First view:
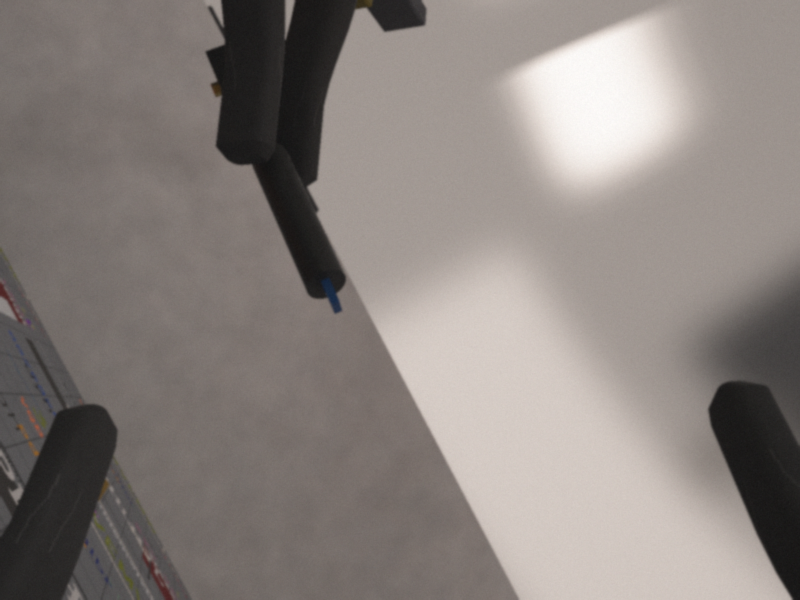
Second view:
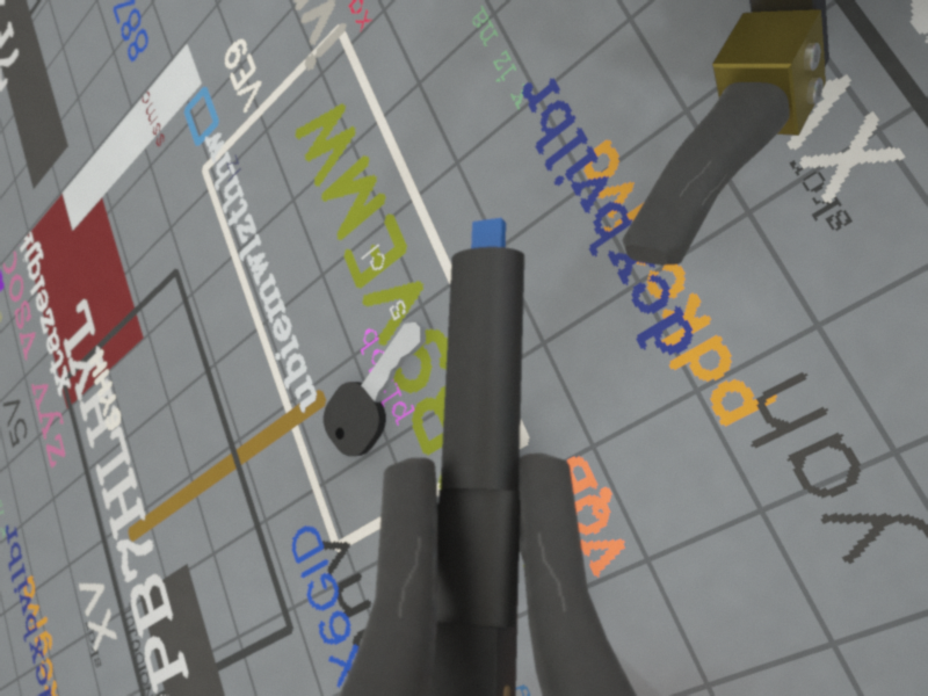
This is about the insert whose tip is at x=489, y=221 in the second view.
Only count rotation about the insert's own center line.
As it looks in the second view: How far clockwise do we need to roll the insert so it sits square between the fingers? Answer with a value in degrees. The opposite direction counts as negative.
23
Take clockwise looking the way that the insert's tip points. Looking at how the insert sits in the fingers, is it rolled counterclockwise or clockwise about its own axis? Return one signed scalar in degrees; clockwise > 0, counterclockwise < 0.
-23
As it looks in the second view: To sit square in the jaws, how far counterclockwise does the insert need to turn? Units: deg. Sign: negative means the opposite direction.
-23
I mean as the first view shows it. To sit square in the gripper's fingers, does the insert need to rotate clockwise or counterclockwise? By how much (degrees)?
23 degrees counterclockwise
